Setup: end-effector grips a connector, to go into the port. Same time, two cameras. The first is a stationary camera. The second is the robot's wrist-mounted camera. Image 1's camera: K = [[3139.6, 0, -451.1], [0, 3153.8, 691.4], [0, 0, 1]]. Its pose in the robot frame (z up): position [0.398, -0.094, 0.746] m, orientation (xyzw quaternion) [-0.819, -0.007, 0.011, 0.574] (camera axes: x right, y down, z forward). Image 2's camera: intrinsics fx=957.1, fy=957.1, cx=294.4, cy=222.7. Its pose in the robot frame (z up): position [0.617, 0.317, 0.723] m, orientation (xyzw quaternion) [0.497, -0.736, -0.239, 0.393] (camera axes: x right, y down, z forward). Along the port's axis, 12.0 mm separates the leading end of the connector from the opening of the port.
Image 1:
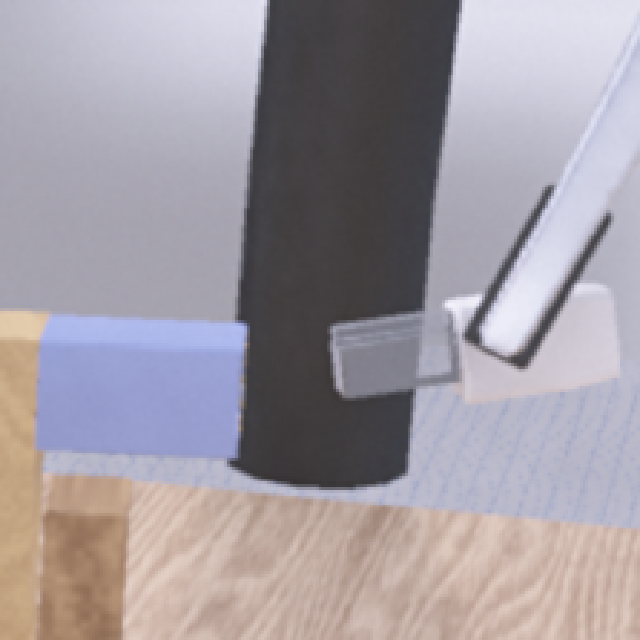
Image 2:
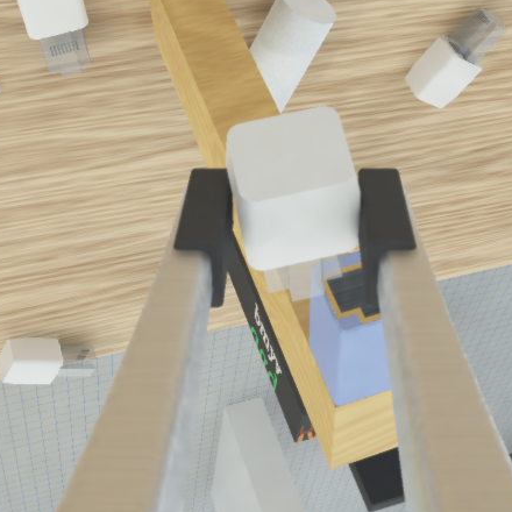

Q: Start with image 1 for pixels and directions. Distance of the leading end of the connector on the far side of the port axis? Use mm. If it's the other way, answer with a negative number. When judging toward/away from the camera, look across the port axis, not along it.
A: 11.7
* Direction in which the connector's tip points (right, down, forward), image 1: [-0.98, 0.13, 0.18]
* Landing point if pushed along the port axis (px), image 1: (244, 364)

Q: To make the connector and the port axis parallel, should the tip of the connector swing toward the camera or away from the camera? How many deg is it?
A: Away, 4°

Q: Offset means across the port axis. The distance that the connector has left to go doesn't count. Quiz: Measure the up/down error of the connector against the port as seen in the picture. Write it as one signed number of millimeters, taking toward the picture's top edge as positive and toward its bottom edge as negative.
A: +3.5 mm

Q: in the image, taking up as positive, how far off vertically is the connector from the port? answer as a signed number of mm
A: +3.5 mm
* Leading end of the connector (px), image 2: (300, 266)
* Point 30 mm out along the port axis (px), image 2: (380, 166)

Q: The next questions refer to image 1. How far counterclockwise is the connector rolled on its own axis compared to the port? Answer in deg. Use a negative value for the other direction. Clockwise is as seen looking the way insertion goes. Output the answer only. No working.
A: -8

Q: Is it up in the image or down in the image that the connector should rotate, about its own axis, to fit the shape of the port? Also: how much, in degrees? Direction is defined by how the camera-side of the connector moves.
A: Down, 8°
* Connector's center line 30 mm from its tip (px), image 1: (572, 335)
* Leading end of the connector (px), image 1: (337, 369)
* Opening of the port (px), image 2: (367, 285)
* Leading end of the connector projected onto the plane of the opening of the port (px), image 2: (300, 308)
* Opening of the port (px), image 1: (241, 391)
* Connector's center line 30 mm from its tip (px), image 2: (291, 170)

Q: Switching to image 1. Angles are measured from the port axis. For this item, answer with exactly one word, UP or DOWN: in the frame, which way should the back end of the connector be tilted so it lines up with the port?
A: DOWN

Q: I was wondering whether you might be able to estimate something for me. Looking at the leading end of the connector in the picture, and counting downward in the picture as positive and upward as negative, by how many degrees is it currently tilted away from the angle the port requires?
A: +11°
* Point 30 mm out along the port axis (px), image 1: (482, 403)
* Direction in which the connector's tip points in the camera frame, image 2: [0.04, 0.44, 0.90]
